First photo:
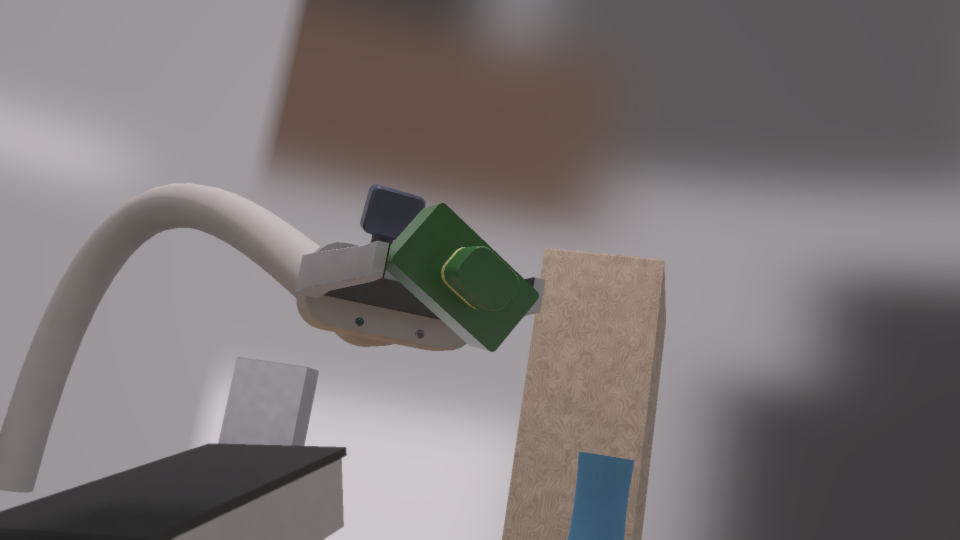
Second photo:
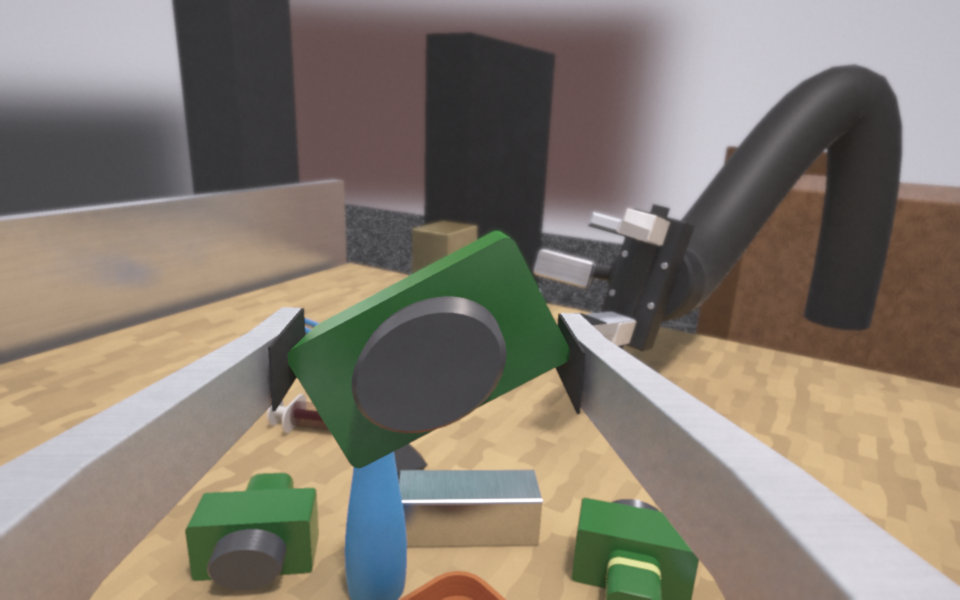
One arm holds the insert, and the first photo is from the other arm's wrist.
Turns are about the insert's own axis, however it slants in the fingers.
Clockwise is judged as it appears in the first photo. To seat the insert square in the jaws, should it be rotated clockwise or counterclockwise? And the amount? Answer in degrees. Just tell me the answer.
counterclockwise, 29°
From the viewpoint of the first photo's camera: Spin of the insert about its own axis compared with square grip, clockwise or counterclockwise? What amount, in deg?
clockwise, 29°
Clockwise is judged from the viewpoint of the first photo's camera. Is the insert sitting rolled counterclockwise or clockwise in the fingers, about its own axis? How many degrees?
clockwise, 29°
